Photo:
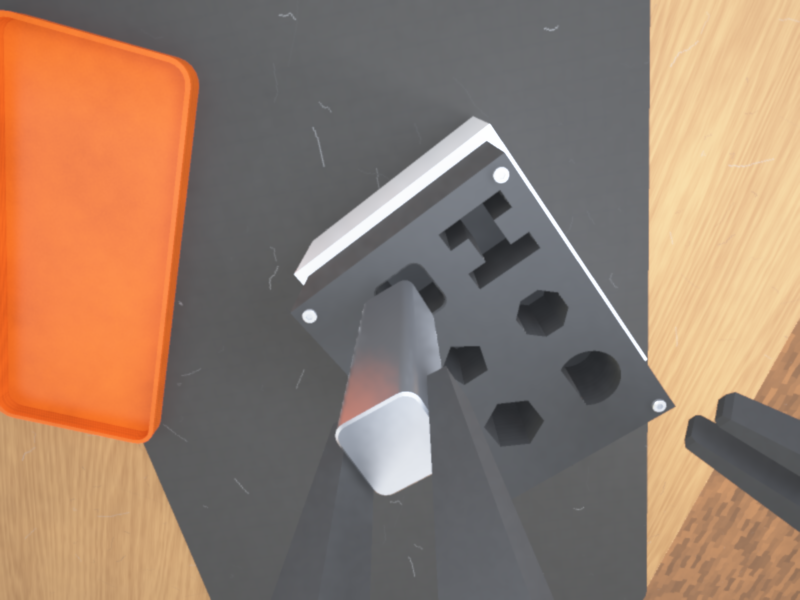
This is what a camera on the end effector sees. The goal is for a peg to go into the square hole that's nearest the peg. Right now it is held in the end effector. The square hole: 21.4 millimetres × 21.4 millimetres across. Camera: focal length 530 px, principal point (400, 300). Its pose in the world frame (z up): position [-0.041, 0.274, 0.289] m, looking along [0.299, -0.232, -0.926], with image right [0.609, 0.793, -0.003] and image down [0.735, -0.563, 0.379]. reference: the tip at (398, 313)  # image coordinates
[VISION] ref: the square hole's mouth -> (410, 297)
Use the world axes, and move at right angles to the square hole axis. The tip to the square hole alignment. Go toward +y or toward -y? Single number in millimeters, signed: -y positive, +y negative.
-5
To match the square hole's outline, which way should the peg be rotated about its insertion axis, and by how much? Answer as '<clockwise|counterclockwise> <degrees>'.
counterclockwise 6
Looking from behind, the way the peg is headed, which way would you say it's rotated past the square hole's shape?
Clockwise.
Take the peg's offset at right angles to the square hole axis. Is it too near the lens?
No
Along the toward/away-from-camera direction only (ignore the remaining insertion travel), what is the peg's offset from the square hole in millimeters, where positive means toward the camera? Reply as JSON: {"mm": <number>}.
{"mm": -2}
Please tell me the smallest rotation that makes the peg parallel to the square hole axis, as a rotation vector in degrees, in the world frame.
[2, 3, 0]
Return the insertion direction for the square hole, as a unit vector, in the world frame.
[0.00, 0.00, -1.00]
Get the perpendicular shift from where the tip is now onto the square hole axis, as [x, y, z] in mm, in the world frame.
[1.0, 4.8, 0.0]
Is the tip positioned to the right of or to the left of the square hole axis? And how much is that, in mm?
4 mm left
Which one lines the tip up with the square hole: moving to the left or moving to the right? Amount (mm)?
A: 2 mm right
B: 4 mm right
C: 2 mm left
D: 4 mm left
B
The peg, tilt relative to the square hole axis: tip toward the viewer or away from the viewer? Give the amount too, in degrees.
4 degrees away
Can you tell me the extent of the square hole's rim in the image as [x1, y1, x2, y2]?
[371, 260, 448, 332]
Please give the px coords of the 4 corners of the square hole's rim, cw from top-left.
(371, 292), (415, 260), (448, 302), (405, 332)
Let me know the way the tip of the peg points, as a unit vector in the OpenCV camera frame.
[0.01, -0.31, 0.95]
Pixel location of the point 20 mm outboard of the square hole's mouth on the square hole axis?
(411, 318)
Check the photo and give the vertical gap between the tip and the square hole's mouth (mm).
11
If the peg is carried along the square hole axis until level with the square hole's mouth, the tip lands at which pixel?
(398, 302)
